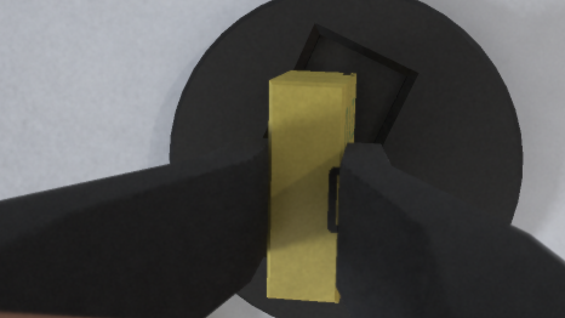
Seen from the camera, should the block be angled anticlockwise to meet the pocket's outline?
No
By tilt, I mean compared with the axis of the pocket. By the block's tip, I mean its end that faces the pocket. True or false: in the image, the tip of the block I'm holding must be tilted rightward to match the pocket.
False
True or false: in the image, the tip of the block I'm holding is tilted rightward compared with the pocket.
True
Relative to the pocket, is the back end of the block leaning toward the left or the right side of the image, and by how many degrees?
Toward the left side, 2 degrees
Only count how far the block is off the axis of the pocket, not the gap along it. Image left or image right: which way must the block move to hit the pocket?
Image left
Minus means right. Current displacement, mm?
-1.6 mm
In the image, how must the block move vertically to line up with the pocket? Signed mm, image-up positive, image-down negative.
+2.2 mm
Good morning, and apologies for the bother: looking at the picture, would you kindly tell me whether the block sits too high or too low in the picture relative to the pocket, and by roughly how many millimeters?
Too low, by 2.2 mm
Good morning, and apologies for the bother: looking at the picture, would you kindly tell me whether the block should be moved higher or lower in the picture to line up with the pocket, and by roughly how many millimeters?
Higher, by 2.2 mm
